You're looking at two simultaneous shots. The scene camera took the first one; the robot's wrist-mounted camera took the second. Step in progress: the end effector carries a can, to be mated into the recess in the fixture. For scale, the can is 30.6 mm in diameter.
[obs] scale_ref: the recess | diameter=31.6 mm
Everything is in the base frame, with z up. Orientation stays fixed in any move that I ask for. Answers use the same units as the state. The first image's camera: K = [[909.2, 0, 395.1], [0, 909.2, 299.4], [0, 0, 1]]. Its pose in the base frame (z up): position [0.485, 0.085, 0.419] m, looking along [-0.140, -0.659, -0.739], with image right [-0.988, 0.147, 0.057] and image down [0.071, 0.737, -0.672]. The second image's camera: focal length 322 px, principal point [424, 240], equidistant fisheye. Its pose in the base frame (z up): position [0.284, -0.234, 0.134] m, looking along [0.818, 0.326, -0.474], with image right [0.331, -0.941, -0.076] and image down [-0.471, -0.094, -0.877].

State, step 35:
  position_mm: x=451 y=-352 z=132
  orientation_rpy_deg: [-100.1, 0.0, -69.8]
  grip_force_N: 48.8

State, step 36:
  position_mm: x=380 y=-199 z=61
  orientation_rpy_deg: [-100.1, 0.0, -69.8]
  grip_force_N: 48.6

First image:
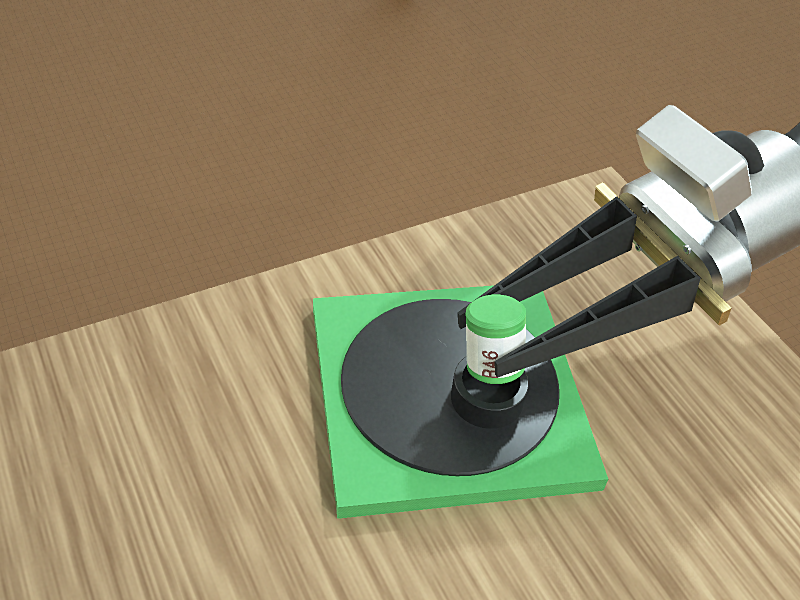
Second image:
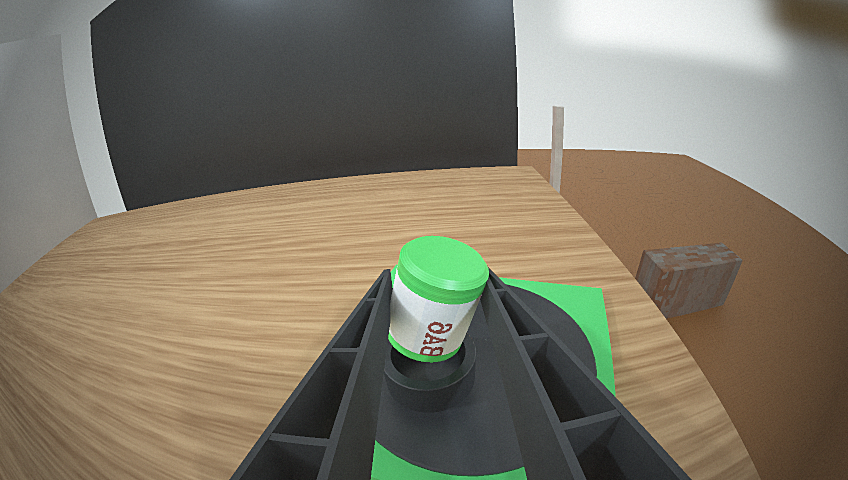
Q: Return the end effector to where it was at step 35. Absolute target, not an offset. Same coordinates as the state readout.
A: x=451 y=-352 z=132
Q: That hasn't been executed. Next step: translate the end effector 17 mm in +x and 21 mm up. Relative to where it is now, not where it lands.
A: x=17 y=0 z=21
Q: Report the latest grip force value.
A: 48.6 N
